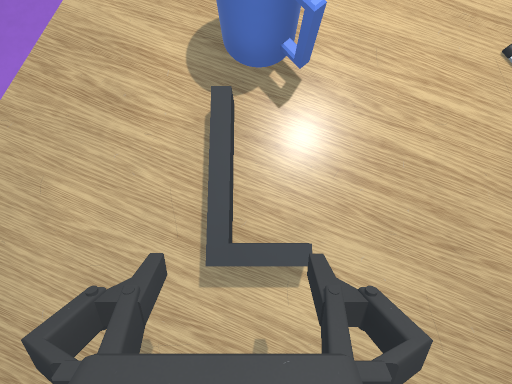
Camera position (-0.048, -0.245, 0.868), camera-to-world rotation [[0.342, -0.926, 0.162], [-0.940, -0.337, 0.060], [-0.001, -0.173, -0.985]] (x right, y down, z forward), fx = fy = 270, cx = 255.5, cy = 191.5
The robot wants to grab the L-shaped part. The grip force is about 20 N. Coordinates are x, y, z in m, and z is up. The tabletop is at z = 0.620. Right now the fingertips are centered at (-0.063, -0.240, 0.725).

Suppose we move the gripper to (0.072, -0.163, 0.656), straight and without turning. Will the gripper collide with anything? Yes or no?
No
